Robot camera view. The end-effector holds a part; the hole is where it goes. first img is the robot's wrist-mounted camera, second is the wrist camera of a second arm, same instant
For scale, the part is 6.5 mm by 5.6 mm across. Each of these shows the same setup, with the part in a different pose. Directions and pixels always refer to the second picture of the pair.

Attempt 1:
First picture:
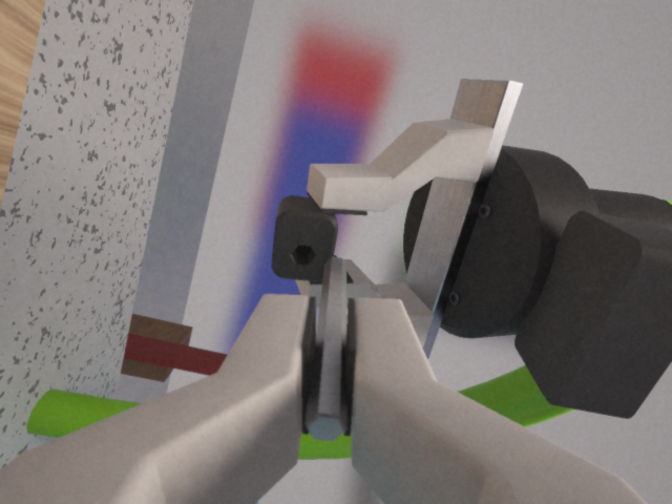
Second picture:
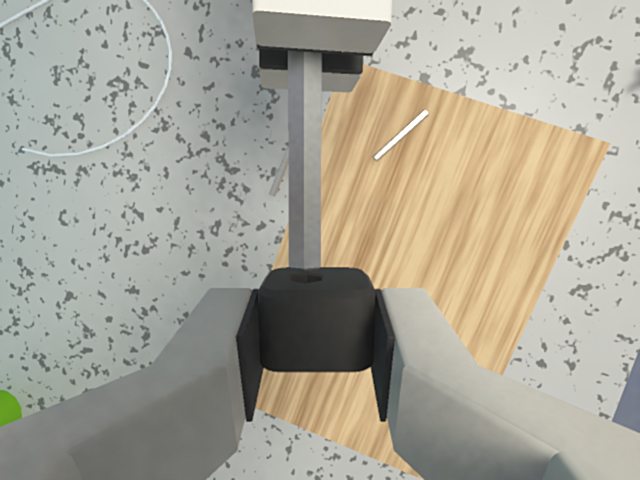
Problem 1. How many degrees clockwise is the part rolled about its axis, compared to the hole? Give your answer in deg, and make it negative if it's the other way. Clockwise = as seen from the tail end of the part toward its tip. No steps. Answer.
0
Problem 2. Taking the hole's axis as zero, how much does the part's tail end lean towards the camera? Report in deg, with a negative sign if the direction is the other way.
-6
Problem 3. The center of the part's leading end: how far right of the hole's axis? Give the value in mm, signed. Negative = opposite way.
-0.1
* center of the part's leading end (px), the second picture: (305, 267)
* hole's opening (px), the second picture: (306, 277)

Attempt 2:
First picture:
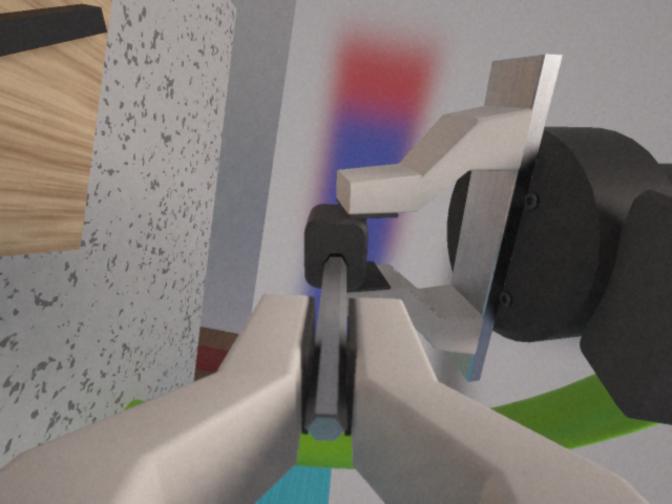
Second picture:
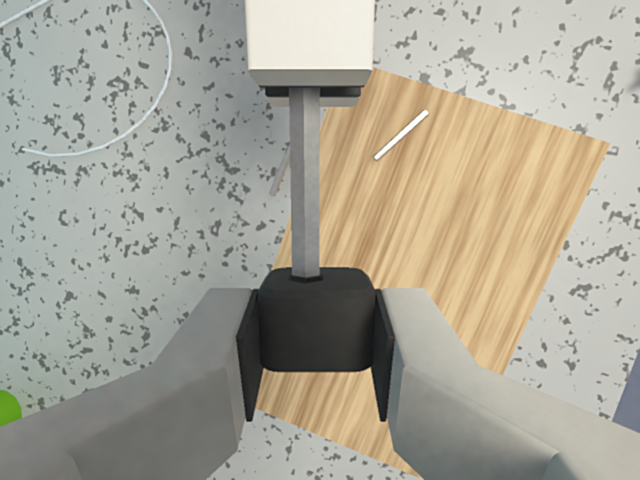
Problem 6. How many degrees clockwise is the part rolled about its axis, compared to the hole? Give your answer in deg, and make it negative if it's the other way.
0
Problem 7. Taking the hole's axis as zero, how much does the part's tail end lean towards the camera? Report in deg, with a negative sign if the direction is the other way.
0
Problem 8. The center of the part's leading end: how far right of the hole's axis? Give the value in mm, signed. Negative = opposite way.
0.0
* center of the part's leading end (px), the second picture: (306, 274)
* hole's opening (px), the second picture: (306, 277)

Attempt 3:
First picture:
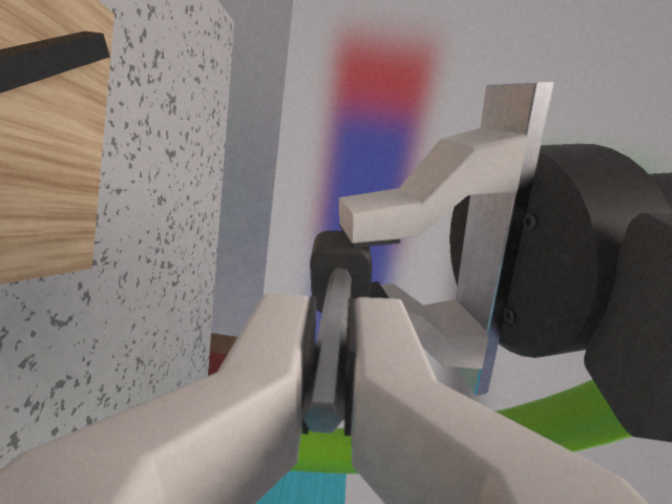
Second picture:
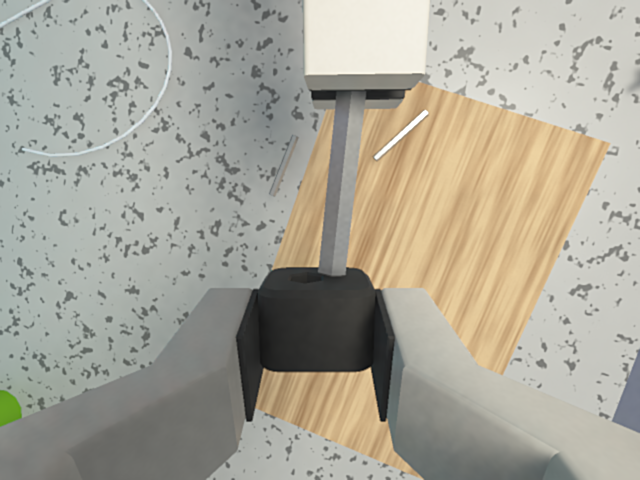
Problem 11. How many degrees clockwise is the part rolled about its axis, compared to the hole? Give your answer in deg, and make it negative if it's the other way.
3
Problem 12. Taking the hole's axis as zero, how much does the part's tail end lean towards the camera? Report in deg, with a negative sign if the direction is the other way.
-2
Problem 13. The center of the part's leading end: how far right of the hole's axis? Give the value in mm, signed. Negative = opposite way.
5.3
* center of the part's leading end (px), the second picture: (331, 273)
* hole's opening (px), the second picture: (306, 277)
